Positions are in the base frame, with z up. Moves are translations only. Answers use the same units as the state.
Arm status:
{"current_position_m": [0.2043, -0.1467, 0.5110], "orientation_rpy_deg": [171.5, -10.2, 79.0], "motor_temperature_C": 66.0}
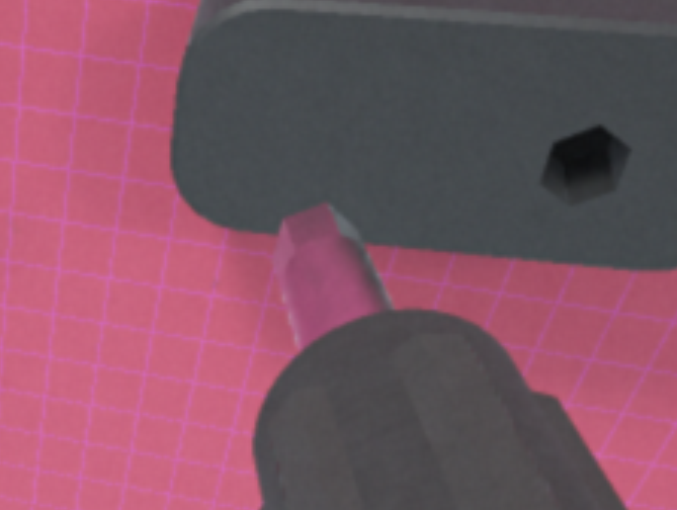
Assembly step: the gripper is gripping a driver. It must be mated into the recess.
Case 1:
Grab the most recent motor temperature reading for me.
66.0 C

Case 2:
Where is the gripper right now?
[0.2043, -0.1467, 0.5110]

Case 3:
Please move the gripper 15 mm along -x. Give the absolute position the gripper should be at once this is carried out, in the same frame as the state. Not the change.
[0.1893, -0.1467, 0.5110]

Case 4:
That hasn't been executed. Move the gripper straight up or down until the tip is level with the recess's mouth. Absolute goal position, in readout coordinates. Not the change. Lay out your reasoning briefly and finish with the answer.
Now at [0.2043, -0.1467, 0.5110]
Move by [0.0000, 0.0000, -0.0266]
x: 0.2043 + 0.0000 = 0.2043
y: -0.1467 + 0.0000 = -0.1467
z: 0.5110 - 0.0266 = 0.4844
So: [0.2043, -0.1467, 0.4844]
